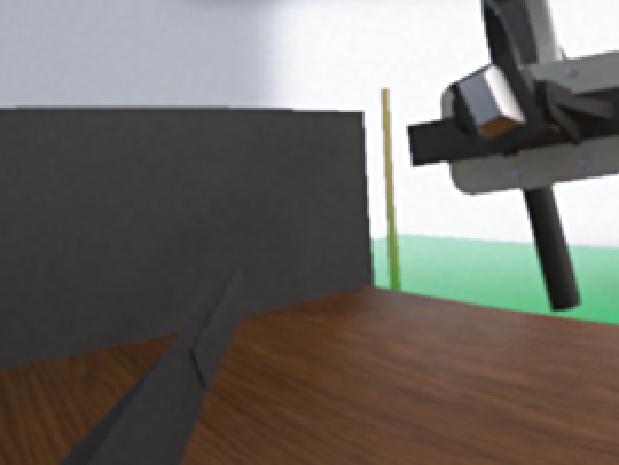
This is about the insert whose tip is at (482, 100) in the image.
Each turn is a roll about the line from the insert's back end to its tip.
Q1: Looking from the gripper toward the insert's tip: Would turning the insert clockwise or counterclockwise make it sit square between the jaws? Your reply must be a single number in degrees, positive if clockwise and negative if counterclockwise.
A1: -17
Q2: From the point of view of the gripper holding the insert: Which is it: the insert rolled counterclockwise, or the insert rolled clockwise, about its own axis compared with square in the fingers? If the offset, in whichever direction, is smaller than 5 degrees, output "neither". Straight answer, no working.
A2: Clockwise
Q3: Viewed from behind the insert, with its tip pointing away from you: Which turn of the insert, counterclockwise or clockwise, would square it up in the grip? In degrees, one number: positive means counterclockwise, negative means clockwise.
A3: 17
